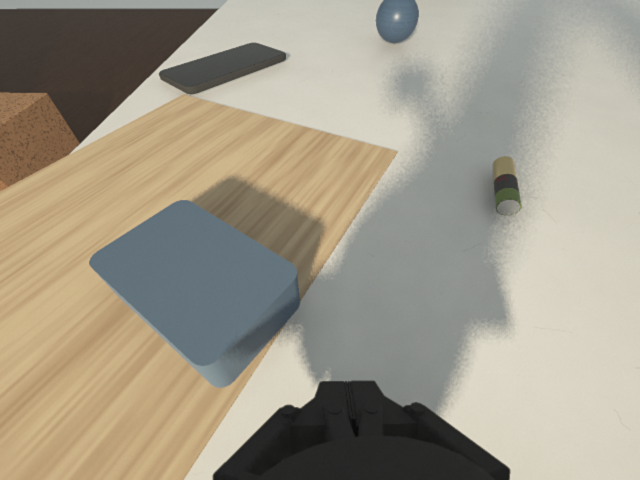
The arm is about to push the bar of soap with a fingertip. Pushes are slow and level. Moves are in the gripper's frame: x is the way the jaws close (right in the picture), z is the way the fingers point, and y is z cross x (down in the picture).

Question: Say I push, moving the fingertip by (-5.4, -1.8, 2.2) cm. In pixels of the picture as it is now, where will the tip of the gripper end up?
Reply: (223, 332)

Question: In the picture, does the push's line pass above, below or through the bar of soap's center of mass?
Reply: Below it

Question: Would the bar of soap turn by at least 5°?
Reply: Yes

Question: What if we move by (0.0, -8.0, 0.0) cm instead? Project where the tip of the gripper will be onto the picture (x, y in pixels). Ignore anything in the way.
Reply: (346, 193)
